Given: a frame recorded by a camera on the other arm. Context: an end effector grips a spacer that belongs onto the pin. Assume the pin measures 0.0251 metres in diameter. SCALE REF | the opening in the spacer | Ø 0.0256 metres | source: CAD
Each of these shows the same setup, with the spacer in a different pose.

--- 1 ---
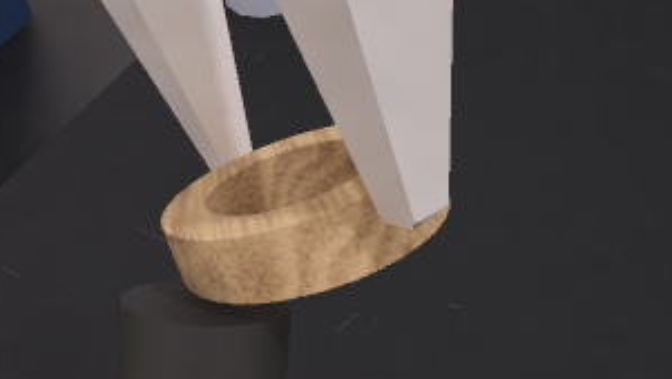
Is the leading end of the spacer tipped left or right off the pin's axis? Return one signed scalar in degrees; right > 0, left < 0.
+21
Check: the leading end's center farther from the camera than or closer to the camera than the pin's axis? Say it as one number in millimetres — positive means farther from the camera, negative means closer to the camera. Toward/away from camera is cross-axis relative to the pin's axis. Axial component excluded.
+5.9
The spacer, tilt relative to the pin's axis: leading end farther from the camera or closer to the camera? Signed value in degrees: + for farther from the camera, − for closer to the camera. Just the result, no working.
+11
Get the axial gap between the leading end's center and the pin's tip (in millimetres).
9.4 mm

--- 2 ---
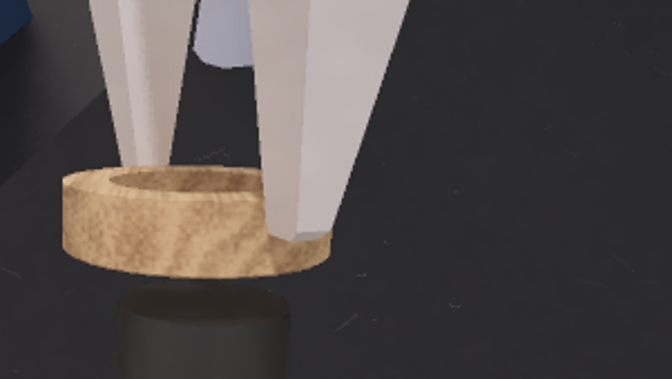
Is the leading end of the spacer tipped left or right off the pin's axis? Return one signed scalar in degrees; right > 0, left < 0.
0
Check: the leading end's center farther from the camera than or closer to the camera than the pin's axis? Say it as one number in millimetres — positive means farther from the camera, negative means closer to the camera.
+3.3
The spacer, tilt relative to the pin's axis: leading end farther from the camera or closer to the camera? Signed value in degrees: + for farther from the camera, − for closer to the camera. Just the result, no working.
0
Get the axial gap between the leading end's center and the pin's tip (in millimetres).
7.5 mm

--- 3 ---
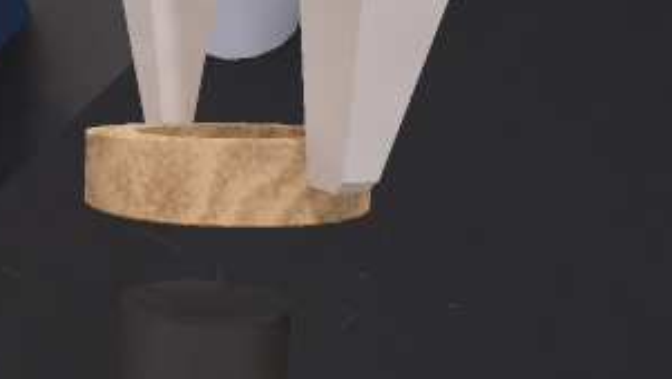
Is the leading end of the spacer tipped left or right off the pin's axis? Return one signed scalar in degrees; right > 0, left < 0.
0
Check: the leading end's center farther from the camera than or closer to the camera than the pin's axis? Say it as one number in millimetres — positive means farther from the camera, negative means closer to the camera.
-1.2
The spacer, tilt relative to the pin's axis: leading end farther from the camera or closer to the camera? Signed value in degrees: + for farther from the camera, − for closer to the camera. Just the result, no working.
0
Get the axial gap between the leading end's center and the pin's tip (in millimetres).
15.2 mm

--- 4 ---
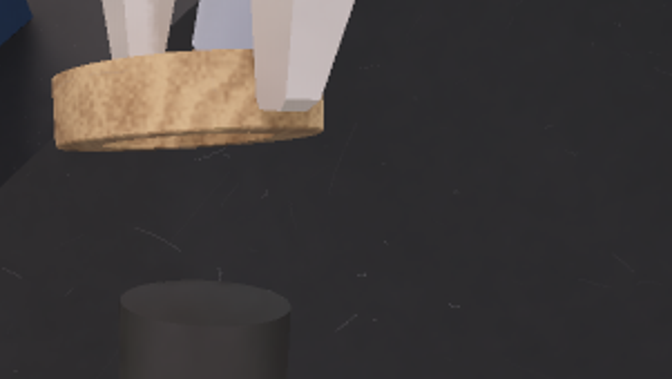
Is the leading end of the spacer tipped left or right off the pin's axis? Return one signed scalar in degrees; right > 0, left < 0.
+4
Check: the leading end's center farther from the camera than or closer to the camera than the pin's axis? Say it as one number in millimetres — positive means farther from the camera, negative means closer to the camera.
+6.2
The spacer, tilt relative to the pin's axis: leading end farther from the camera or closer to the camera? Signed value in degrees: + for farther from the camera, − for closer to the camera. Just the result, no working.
-8
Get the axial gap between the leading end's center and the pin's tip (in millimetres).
23.2 mm

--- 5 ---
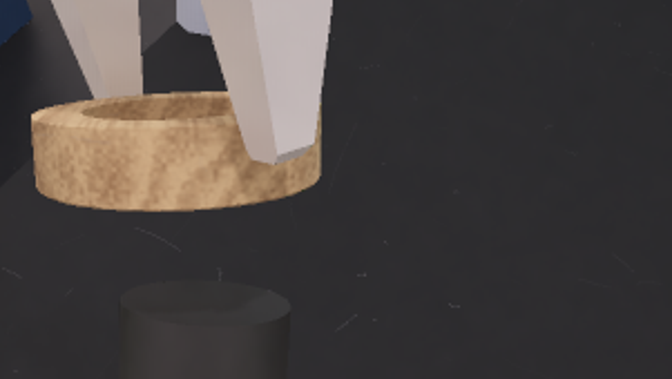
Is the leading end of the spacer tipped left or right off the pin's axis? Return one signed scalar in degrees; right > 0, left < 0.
+3
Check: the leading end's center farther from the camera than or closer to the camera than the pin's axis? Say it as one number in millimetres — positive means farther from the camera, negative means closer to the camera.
-1.9
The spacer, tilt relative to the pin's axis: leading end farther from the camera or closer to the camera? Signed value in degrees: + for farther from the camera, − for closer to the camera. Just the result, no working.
+4
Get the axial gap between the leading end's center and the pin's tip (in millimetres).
18.5 mm

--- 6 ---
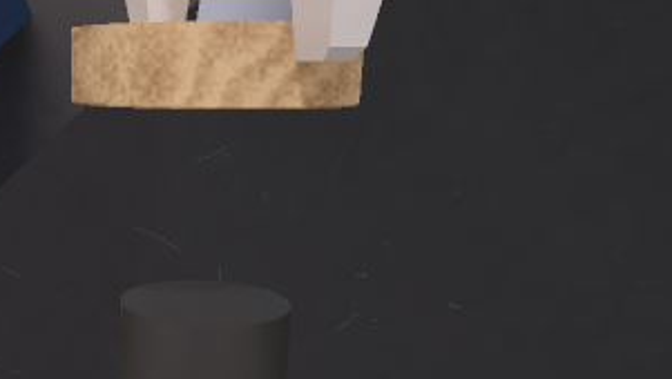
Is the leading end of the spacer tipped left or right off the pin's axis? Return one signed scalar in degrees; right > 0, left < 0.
0
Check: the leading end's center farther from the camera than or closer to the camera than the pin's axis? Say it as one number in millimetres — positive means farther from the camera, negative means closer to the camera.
0.0
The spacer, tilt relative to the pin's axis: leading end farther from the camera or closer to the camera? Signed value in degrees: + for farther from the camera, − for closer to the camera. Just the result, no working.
0
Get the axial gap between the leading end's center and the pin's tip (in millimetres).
29.1 mm

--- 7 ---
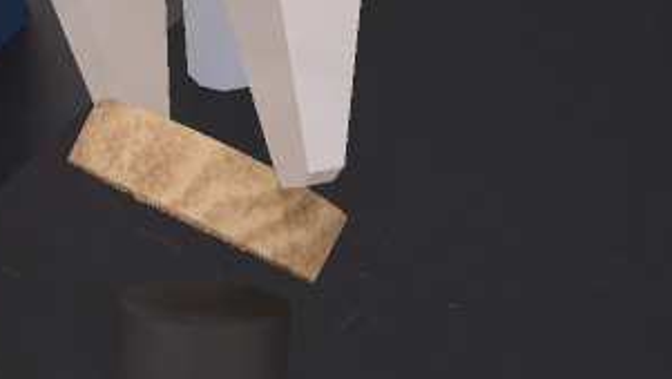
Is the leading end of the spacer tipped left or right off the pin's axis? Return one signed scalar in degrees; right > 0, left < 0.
-25
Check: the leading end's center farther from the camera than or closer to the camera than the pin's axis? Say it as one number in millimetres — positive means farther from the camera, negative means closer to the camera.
+0.1
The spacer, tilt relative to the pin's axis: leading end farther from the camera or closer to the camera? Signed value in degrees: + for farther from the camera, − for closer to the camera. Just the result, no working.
-12
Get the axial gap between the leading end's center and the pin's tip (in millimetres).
12.0 mm

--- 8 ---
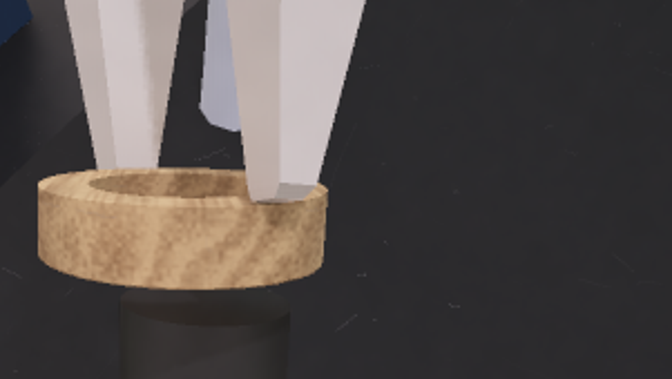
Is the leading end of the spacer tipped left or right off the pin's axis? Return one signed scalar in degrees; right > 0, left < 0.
0
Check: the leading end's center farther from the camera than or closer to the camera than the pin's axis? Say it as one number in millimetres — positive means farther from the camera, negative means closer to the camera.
-4.4
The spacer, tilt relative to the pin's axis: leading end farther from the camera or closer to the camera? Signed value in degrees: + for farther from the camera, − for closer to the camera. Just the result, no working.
0
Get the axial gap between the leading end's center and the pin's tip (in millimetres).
8.0 mm
